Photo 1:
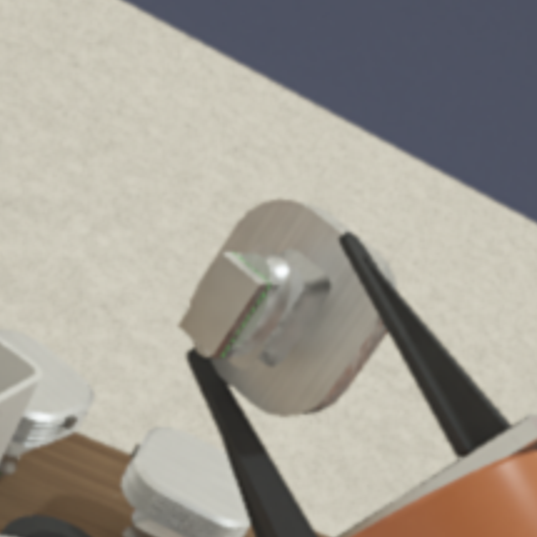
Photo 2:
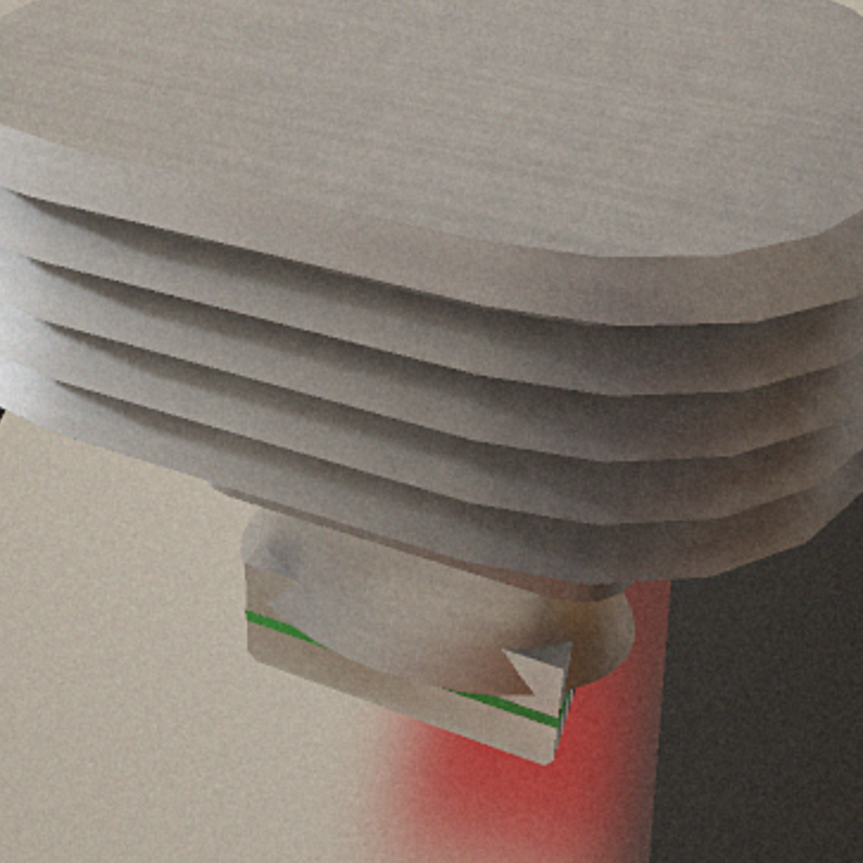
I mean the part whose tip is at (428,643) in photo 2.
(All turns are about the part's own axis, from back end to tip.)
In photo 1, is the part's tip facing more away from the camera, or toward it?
Toward
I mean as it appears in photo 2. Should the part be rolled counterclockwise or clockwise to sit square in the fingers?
Counterclockwise
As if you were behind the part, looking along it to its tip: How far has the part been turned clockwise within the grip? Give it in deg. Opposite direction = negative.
20
